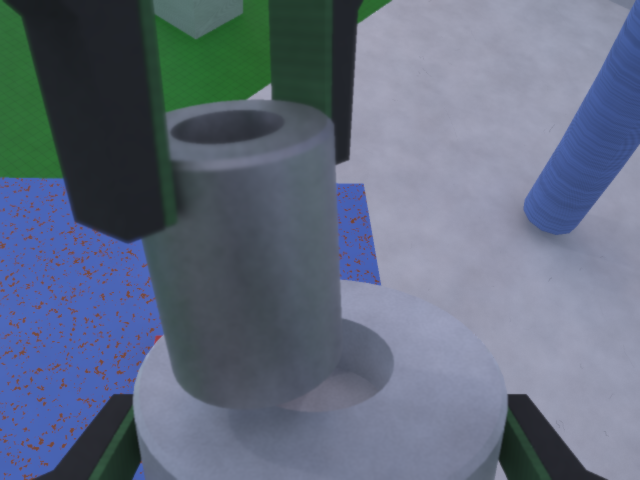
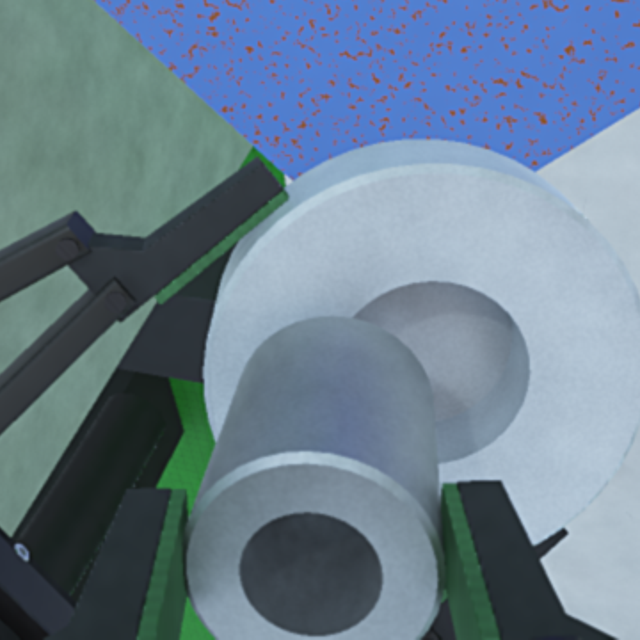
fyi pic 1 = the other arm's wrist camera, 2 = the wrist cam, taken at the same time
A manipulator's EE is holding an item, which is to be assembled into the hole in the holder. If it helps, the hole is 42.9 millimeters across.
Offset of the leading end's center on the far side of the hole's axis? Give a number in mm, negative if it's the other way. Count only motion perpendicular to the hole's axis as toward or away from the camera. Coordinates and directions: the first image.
-15

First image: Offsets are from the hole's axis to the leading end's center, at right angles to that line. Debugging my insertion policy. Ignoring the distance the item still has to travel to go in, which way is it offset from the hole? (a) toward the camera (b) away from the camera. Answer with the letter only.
a

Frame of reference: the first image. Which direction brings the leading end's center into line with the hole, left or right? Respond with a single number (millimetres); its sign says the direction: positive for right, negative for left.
14

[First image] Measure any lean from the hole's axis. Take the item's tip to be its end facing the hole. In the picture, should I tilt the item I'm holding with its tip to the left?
Yes

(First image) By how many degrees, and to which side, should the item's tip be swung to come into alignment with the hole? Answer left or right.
4 degrees, left

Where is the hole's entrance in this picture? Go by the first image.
(314, 357)

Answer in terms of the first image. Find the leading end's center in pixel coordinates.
(258, 345)

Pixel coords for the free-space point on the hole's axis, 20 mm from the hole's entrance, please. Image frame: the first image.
(314, 292)

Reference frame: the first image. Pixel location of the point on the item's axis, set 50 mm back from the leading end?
(230, 139)

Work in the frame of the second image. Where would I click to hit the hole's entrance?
(430, 375)

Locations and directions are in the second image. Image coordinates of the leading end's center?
(334, 408)

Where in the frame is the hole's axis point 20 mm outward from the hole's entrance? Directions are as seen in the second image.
(443, 420)

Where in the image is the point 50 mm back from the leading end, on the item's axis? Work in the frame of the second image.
(312, 564)

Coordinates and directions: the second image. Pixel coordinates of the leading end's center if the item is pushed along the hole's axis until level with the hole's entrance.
(332, 375)

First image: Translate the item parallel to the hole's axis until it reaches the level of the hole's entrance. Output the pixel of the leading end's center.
(260, 397)

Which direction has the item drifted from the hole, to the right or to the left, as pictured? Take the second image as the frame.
It has drifted to the left.

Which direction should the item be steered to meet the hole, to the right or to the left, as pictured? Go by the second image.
It should be steered to the right.
